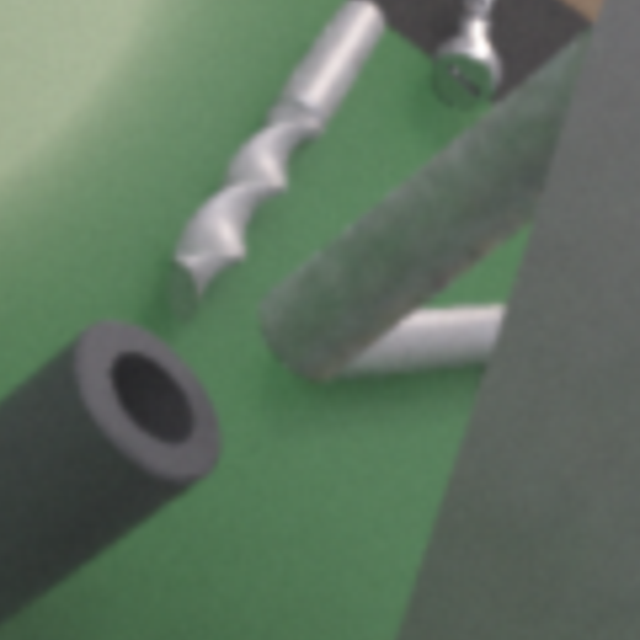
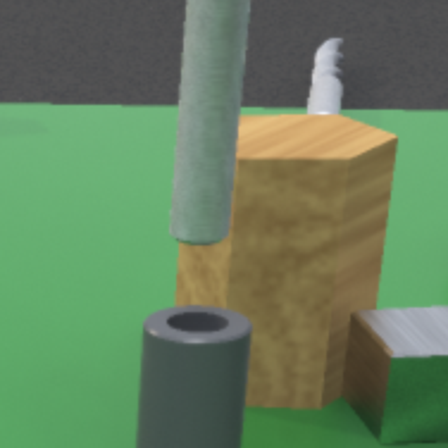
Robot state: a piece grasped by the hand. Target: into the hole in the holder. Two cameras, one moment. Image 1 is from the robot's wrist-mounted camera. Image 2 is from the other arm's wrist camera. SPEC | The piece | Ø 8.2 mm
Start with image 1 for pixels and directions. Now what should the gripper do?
Move the piece 3 mm up in the image and 4 mm toward the camera. Then push it straight in.
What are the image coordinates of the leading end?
(290, 342)
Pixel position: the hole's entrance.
(152, 397)
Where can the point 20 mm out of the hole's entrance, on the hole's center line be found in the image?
(328, 258)
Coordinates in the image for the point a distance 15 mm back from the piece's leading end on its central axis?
(427, 233)
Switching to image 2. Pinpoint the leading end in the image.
(198, 238)
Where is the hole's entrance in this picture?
(197, 322)
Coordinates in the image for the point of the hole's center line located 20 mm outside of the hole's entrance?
(208, 184)
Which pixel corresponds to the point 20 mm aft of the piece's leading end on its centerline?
(210, 97)
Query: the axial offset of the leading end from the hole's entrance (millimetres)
11 mm
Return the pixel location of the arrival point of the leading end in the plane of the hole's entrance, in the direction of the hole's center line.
(193, 310)
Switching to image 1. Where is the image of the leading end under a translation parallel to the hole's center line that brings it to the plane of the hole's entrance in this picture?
(198, 413)
